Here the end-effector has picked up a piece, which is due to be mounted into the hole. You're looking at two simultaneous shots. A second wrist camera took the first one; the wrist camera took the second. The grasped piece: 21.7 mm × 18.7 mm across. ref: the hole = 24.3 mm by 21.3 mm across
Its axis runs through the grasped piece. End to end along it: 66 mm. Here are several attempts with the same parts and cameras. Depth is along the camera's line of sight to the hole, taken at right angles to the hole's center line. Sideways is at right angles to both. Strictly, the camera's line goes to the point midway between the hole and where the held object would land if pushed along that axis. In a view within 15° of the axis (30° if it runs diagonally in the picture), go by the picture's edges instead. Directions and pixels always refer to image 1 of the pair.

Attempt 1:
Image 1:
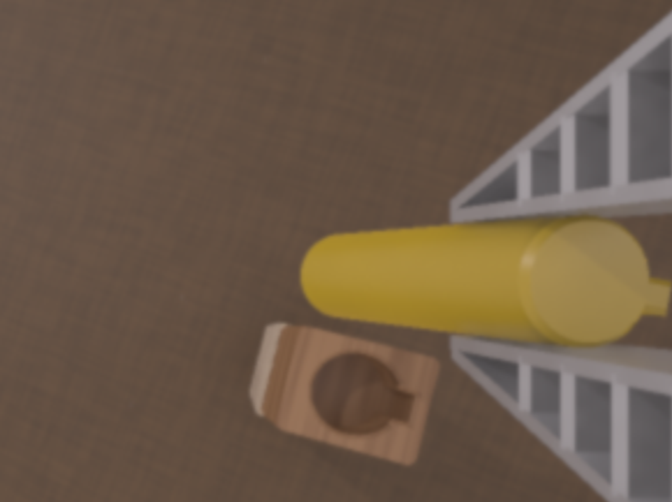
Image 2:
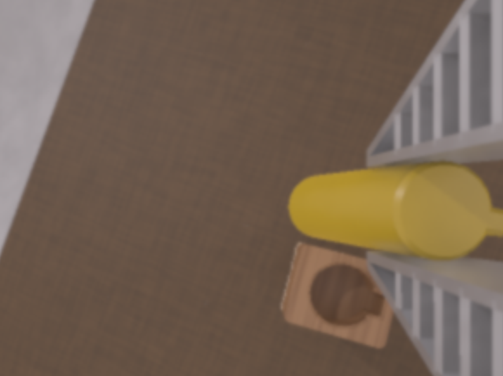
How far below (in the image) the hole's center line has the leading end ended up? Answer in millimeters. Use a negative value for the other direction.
-29
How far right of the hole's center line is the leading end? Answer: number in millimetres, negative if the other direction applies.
-10
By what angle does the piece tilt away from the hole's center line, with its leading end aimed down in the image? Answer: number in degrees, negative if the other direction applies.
-4
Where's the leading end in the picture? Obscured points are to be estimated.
(339, 275)
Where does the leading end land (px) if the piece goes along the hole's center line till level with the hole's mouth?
(313, 281)

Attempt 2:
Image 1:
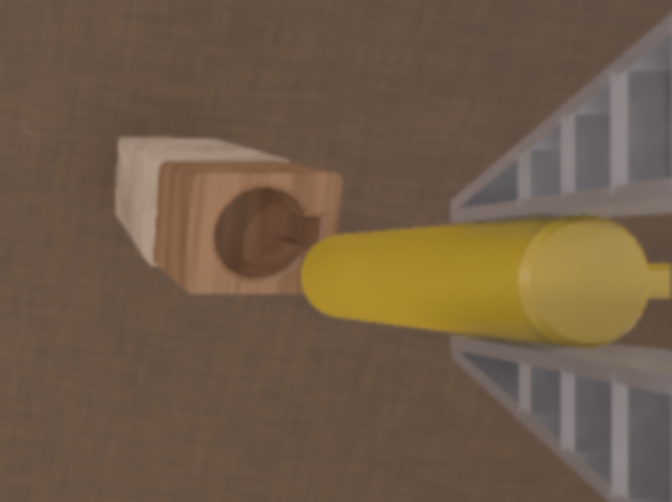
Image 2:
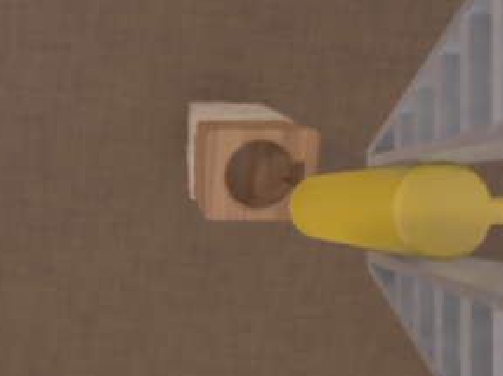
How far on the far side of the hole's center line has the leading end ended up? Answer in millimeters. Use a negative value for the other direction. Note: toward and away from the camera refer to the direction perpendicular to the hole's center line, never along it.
+19
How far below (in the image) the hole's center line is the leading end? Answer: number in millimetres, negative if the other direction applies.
+1
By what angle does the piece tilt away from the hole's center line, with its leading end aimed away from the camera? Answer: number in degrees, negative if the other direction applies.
+6
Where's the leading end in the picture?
(339, 275)
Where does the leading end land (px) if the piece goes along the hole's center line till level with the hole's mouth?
(332, 272)
